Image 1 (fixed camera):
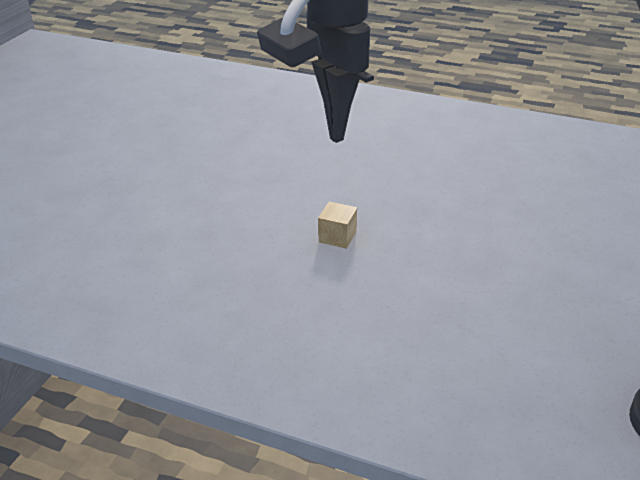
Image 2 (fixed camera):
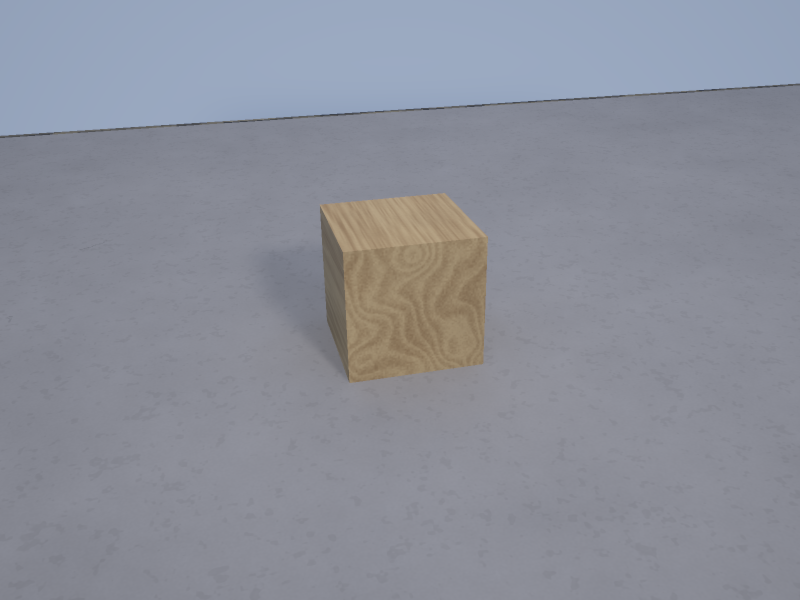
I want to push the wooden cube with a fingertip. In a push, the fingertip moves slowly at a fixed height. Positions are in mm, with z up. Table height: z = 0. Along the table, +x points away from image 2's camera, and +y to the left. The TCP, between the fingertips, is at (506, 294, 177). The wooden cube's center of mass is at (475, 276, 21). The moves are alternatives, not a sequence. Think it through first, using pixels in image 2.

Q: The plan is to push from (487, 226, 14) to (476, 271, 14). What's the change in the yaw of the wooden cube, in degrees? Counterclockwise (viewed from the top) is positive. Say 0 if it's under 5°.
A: Center of mass: (399, 282)
Path: (548, 284) to (415, 300)
The line of the push goes through the center of mass.
That leaves almost no lever to turn it.
Answer: 0

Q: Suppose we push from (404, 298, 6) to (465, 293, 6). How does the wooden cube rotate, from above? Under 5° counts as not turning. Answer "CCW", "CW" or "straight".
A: Center of mass: (399, 282)
Path: (307, 459) to (344, 339)
Looking along the push, its line passes 17 mm left of the center of mass.
Pushing on the left turns it clockwise.
Answer: CW
